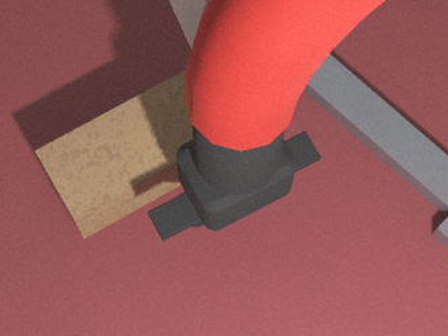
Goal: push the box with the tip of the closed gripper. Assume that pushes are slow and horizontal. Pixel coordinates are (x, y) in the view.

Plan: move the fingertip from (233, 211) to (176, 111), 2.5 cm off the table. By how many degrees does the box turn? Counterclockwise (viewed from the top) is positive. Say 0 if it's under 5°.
35
